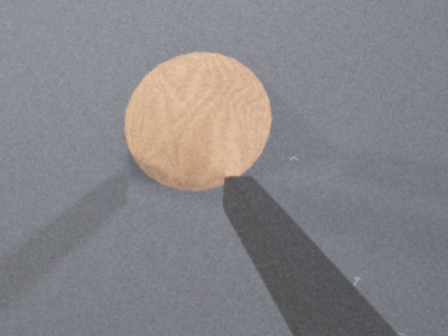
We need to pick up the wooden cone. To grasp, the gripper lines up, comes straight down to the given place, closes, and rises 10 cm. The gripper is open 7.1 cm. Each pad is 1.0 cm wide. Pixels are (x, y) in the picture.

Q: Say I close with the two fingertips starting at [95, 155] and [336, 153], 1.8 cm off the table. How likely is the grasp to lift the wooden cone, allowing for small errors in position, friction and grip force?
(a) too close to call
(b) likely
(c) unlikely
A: a
